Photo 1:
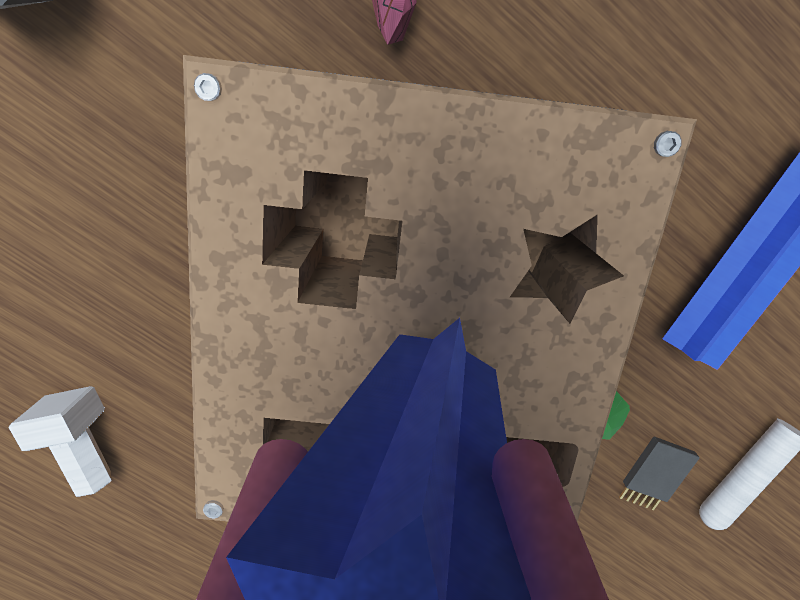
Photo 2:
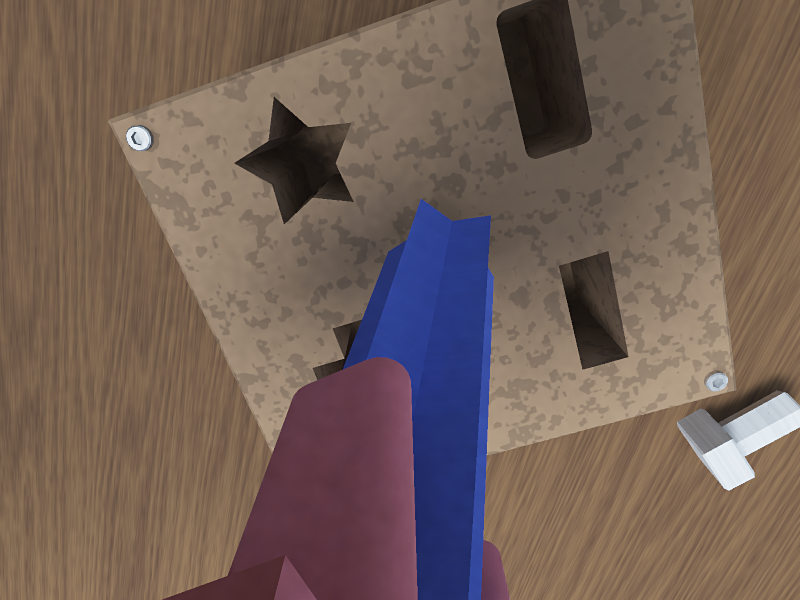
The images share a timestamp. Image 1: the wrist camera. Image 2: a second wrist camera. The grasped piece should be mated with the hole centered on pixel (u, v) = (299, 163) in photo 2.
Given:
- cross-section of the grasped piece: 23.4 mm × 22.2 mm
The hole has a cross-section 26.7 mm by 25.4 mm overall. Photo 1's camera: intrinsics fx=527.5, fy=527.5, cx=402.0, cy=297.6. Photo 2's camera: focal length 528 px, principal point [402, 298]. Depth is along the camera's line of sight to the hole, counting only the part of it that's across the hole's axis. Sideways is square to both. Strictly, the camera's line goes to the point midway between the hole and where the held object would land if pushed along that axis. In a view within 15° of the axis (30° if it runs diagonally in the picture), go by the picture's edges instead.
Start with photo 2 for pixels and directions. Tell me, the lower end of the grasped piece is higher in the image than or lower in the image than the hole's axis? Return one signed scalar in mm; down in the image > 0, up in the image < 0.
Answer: 17
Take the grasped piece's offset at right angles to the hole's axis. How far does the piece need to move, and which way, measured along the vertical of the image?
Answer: 17 mm toward the top
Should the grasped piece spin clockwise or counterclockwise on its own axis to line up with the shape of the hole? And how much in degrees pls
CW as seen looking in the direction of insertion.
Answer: clockwise, 7°
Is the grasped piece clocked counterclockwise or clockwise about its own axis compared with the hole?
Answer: counterclockwise
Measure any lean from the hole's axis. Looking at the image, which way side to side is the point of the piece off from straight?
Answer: Right
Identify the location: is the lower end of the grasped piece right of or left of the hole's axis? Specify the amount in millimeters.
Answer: right, 31 mm
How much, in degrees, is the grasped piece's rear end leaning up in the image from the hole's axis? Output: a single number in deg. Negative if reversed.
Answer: -13
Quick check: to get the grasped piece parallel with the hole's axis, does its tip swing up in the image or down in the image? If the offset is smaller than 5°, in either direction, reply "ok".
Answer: down
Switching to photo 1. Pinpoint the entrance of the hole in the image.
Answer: [564, 269]
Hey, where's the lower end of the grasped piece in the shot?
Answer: [441, 366]
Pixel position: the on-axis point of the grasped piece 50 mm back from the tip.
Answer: [418, 455]
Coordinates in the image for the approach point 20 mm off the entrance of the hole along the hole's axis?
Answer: [594, 300]
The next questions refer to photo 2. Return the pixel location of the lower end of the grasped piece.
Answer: [444, 249]
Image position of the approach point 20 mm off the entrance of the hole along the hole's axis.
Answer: [278, 176]
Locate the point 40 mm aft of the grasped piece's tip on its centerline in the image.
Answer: [418, 375]
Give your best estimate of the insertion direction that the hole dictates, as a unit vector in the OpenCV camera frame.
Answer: [0.00, -0.35, 0.94]
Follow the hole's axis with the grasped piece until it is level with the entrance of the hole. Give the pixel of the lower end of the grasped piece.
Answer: [442, 240]
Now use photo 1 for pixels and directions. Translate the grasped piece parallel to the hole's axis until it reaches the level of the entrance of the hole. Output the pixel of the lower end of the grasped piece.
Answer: [439, 352]
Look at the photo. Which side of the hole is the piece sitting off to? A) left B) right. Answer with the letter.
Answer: A
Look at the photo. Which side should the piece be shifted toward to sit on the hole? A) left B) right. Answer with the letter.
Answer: B
